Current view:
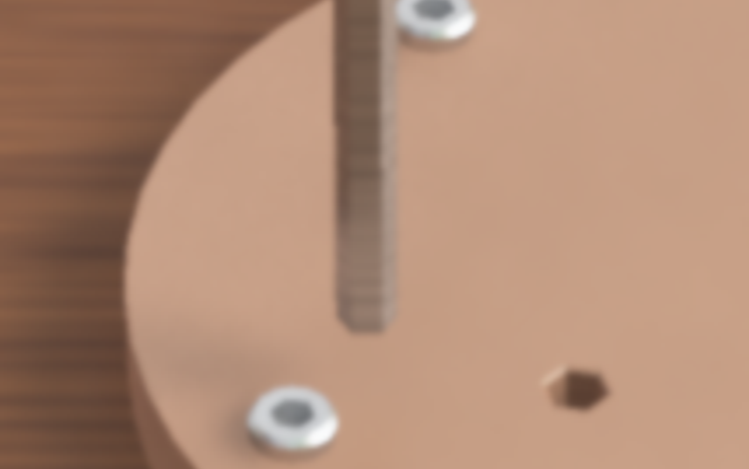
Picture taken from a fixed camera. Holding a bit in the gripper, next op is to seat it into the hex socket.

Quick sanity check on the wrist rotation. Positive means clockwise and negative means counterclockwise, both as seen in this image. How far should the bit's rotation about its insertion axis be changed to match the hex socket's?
14°
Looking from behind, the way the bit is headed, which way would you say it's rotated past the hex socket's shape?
Counterclockwise.
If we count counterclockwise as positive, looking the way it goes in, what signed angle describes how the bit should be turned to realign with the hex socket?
-14°
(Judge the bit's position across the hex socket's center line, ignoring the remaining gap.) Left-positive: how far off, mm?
15 mm
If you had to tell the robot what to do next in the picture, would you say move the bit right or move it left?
I'd say move it right.
